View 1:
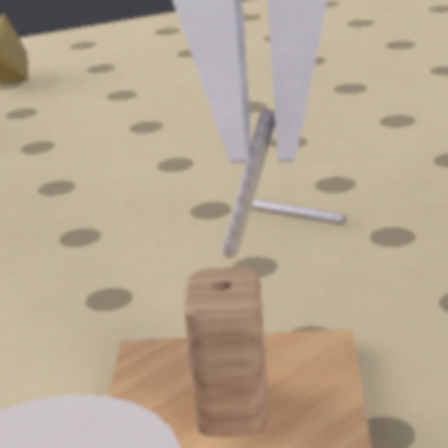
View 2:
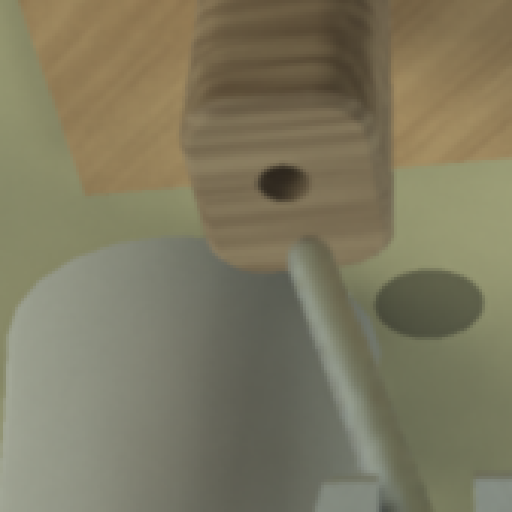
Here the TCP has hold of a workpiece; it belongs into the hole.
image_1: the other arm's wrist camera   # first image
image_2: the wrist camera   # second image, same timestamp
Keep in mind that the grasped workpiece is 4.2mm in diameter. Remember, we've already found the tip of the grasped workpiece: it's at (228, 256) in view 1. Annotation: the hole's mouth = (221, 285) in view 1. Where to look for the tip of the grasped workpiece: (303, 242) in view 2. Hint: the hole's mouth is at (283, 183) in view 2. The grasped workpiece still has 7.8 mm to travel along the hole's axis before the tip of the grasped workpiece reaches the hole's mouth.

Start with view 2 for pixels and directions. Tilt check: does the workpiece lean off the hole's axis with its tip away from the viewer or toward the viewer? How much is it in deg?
Away, 2°
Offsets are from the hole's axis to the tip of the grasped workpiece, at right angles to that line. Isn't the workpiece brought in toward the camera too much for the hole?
Yes
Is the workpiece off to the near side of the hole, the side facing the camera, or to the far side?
near
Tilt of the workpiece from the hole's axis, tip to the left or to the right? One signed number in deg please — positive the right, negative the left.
-18
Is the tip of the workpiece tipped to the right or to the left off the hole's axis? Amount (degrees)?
Left, 18°
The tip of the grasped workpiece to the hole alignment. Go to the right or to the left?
Left
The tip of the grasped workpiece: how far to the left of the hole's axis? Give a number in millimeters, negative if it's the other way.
-2.2
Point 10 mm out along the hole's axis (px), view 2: (278, 267)
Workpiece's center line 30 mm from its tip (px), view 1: (259, 148)
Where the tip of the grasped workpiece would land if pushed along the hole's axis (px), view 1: (230, 284)
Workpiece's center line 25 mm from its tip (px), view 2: (393, 480)
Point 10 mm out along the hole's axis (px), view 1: (218, 250)
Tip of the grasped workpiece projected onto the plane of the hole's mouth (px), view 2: (306, 177)
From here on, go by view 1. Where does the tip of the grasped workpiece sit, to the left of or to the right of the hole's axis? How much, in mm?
Right, 2.3 mm
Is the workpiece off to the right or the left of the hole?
It's off to the right.
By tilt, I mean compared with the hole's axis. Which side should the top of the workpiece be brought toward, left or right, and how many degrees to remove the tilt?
Left, 18°
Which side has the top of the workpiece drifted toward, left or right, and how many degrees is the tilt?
Right, 18°
